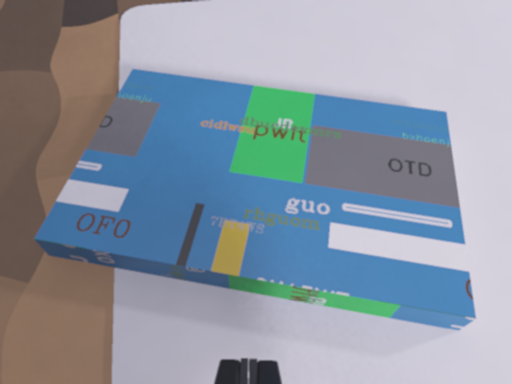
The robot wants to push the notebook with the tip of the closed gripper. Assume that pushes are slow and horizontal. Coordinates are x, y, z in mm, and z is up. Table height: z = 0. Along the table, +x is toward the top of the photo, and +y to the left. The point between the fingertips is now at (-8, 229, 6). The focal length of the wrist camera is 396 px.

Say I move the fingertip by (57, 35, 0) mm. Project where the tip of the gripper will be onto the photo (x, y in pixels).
(157, 211)

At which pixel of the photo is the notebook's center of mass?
(266, 176)

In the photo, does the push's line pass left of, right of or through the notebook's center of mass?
Left of it

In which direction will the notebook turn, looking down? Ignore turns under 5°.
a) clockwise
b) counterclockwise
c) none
a

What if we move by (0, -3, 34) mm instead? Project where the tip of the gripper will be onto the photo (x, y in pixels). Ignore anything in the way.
(264, 345)

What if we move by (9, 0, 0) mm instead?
(248, 344)

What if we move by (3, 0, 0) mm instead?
(248, 364)

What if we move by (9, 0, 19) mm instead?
(249, 326)

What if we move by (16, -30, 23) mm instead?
(358, 295)
